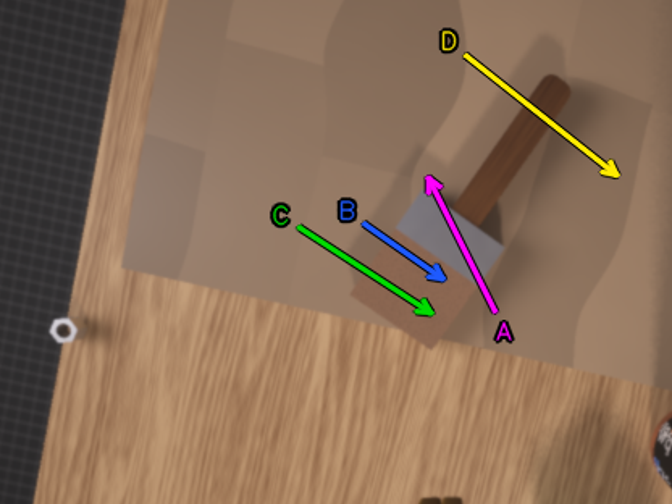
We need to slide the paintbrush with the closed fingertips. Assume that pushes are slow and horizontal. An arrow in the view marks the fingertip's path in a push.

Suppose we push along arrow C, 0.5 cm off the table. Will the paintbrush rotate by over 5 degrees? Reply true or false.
true

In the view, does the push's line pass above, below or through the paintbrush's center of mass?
Below it

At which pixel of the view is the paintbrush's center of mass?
[457, 229]

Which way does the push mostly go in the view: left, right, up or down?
right
